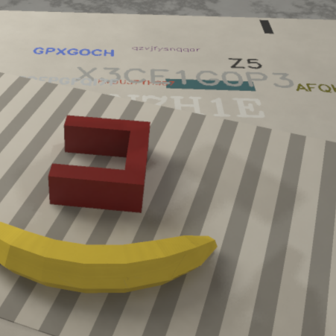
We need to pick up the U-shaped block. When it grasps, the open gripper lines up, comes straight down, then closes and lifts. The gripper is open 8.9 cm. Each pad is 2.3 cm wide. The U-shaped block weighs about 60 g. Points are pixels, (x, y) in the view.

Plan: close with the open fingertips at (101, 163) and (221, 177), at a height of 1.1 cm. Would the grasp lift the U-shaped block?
Yes.
